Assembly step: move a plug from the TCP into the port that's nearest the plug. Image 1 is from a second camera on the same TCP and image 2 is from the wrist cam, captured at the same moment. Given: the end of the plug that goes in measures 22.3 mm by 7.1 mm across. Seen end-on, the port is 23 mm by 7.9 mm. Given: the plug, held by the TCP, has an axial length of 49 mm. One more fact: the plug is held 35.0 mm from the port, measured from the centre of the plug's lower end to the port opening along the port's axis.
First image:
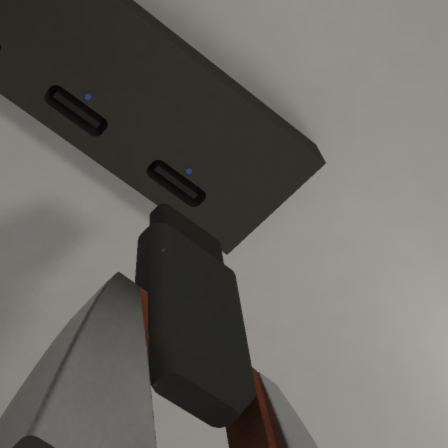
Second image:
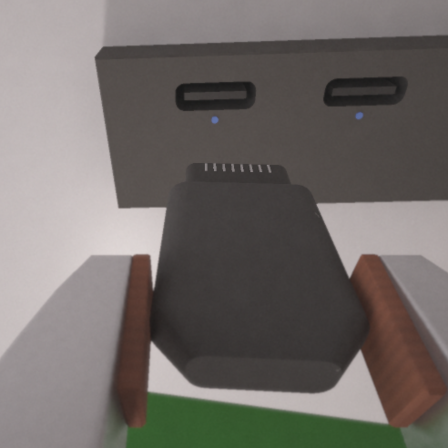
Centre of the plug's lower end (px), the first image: (185, 230)
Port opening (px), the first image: (176, 183)
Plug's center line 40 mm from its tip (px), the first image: (193, 359)
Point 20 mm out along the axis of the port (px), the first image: (175, 218)
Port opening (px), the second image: (215, 96)
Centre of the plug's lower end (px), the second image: (235, 177)
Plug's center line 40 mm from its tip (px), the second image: (253, 317)
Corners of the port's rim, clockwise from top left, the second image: (174, 83), (257, 80), (254, 109), (175, 111)
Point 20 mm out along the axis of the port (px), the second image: (221, 122)
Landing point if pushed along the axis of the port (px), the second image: (221, 120)
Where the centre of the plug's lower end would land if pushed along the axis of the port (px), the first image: (184, 166)

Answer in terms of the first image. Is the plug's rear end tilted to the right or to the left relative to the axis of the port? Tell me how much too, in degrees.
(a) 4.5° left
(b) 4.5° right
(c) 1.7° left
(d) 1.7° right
d

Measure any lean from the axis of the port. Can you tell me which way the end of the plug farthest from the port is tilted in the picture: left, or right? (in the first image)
Right

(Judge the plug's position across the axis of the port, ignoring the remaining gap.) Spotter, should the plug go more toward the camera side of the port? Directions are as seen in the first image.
No

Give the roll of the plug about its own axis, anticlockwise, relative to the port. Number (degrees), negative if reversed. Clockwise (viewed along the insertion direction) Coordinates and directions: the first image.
-1.8

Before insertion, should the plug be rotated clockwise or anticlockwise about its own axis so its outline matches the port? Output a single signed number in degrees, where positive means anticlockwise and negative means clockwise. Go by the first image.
+1.8

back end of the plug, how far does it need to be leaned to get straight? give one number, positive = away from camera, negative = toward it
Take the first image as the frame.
-2.4°

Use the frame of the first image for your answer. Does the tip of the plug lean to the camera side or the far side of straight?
It leans to the camera side, by 2.4°.
